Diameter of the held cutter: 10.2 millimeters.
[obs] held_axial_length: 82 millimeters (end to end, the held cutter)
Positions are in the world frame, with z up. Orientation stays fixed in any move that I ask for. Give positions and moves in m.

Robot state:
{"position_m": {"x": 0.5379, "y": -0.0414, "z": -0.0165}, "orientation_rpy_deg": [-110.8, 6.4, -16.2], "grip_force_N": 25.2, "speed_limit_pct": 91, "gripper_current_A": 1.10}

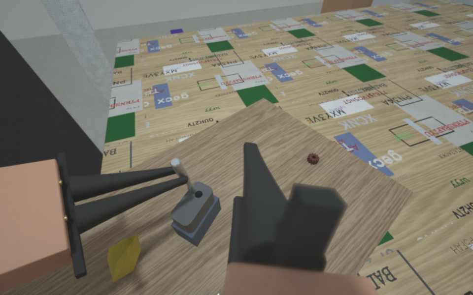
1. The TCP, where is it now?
{"x": 0.5379, "y": -0.0414, "z": -0.0165}
